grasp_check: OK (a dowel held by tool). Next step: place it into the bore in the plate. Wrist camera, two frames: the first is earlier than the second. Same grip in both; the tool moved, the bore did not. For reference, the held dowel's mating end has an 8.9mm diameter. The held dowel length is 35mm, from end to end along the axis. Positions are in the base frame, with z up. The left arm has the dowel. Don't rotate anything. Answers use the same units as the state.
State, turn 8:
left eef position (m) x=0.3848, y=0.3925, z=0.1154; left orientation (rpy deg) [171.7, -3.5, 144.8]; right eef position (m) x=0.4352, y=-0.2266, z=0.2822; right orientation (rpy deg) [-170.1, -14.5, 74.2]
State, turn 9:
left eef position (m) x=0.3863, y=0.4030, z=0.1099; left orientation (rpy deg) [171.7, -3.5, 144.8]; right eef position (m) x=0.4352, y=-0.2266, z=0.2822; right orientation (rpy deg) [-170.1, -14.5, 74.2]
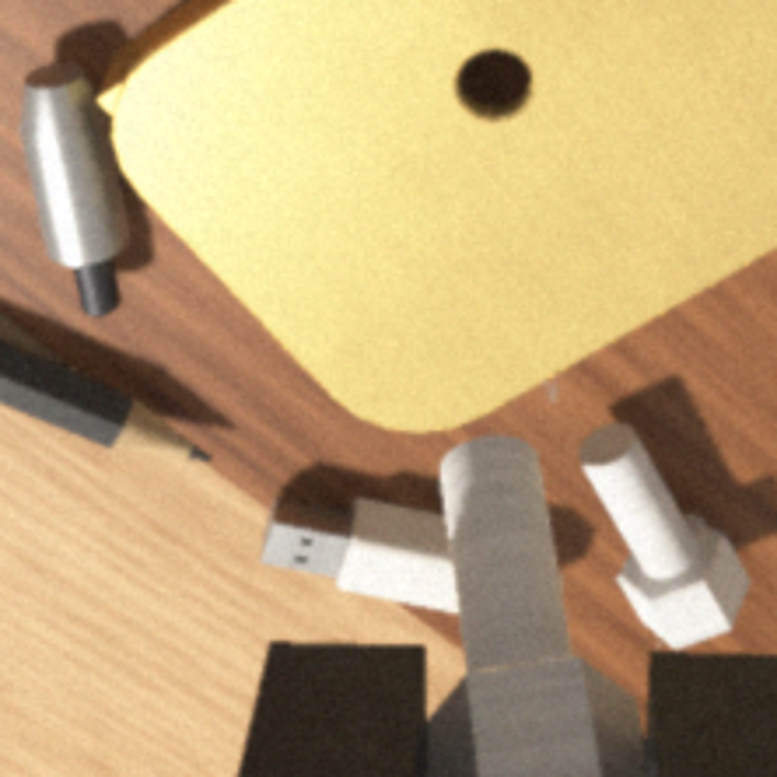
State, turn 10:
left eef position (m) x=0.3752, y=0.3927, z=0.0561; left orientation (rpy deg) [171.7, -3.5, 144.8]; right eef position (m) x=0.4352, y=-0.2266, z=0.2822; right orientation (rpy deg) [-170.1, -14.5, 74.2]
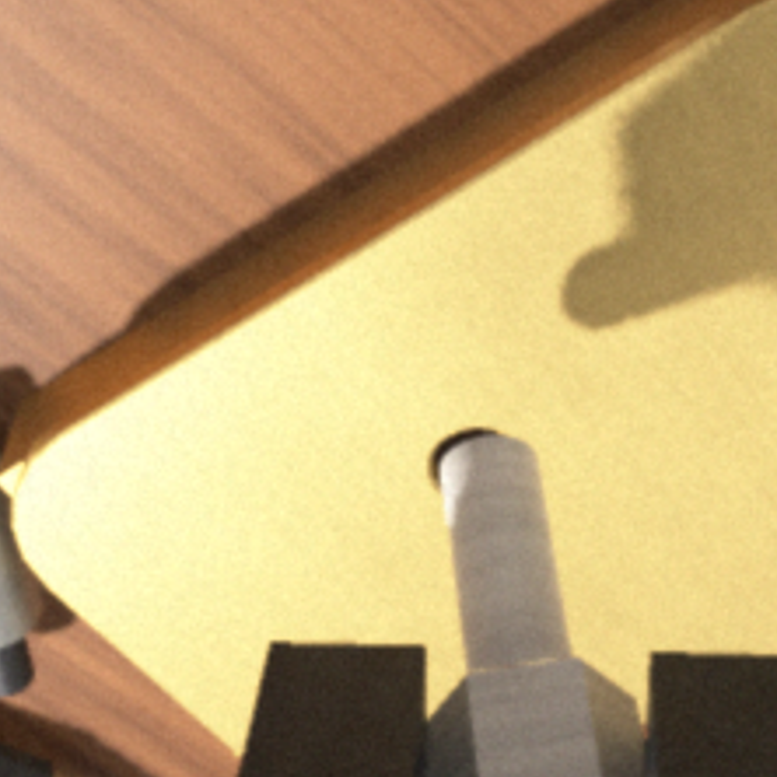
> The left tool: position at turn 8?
x=0.3848, y=0.3925, z=0.1154
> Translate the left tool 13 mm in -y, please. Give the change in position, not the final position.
x=0.0000, y=-0.0130, z=0.0000
